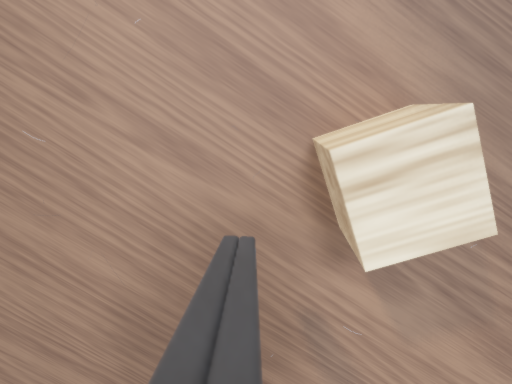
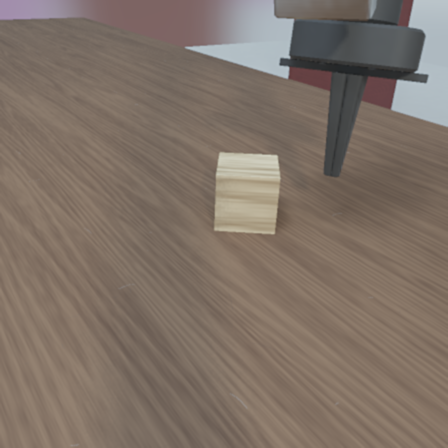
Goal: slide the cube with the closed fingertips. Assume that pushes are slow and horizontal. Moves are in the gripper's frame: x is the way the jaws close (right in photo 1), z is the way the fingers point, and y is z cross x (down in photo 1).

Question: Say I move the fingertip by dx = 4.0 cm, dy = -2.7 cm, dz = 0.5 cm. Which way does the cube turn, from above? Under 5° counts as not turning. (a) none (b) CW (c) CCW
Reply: b
